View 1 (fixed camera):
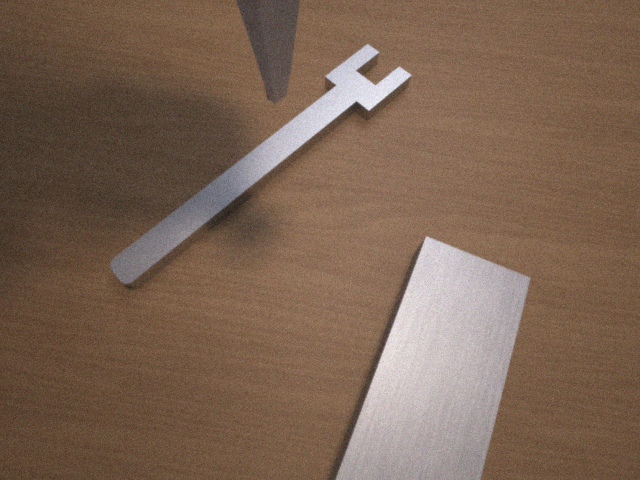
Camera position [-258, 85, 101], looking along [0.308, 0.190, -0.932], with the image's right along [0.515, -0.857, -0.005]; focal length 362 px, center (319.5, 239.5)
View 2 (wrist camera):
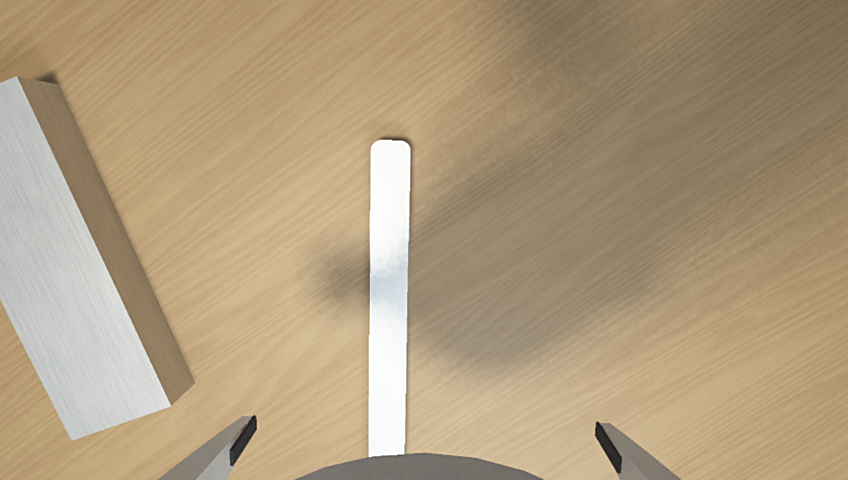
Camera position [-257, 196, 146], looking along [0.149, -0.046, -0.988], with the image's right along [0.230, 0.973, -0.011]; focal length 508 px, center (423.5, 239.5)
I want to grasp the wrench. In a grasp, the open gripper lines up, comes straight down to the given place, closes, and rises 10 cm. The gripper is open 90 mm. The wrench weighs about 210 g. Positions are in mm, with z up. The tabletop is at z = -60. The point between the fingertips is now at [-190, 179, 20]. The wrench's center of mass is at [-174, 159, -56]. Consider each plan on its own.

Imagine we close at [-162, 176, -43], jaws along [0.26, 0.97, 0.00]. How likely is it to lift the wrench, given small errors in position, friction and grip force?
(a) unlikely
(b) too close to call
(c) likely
a

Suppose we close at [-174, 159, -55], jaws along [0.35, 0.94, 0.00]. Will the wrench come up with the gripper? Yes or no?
Yes

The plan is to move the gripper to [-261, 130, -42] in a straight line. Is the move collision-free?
Yes.

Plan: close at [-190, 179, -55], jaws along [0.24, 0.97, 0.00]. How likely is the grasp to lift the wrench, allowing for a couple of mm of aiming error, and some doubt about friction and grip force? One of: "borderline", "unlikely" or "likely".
likely

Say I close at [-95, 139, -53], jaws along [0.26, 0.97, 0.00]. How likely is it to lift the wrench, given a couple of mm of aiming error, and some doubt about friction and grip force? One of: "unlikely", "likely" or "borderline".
borderline

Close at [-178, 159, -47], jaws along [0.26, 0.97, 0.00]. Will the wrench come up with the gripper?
No.

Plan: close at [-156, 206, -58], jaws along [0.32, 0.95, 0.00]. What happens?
A finger hits the wrench on the way in.

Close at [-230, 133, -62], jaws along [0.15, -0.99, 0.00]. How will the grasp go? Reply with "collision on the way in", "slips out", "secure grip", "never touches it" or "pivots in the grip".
collision on the way in

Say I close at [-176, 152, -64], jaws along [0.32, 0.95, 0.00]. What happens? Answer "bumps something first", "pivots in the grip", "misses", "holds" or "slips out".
bumps something first
